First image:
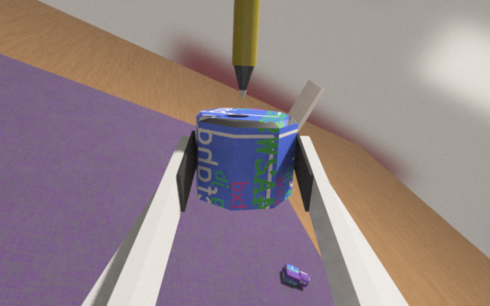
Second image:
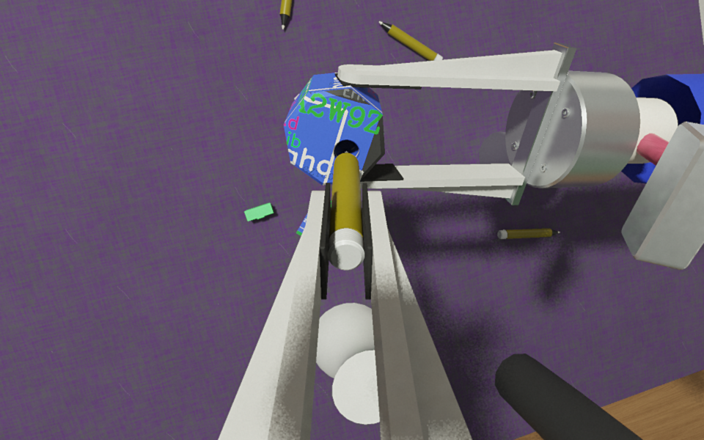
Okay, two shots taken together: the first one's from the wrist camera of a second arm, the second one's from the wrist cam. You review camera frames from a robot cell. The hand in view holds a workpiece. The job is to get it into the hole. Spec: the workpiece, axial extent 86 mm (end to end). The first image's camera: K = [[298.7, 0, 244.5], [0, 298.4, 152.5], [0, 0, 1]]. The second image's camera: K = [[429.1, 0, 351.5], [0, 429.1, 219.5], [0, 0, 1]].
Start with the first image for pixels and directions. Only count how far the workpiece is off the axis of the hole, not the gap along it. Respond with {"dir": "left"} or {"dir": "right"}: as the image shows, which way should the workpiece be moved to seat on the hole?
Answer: {"dir": "left"}
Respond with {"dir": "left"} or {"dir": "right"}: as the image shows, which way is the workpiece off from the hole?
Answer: {"dir": "right"}
